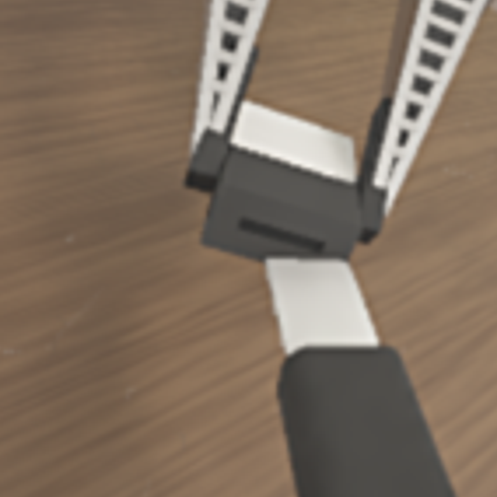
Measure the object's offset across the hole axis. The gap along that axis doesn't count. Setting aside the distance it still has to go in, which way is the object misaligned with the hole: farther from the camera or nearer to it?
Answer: Farther
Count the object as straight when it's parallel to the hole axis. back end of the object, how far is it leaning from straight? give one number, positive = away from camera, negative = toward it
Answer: +3.6°
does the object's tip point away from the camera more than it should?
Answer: no
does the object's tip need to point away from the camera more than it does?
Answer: yes
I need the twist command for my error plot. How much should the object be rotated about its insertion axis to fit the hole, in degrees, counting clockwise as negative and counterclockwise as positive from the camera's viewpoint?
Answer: -9.8°
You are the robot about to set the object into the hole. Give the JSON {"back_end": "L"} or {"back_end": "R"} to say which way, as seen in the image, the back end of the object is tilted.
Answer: {"back_end": "R"}
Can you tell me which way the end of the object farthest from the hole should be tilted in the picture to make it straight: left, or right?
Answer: Left
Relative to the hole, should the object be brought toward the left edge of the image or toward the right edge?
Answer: It should be brought toward the left edge.
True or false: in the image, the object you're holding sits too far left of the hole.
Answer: False
